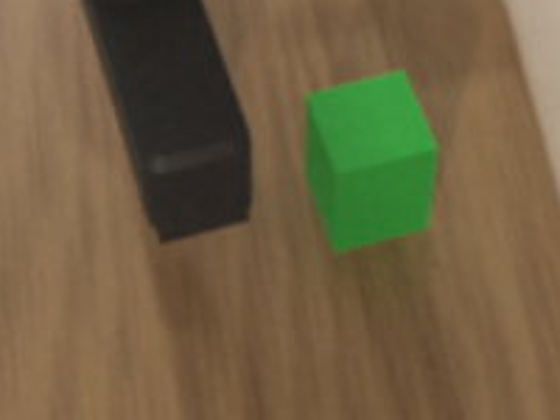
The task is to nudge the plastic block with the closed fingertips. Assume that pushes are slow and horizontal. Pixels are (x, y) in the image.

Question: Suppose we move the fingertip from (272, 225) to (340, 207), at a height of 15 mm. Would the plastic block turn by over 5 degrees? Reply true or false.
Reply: true
